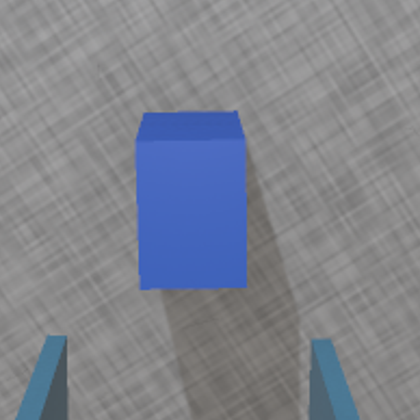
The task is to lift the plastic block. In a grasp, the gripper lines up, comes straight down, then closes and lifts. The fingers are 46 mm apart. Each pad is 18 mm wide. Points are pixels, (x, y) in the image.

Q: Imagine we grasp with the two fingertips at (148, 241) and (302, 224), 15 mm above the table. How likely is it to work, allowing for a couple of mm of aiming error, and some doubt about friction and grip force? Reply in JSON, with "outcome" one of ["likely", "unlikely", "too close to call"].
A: {"outcome": "too close to call"}
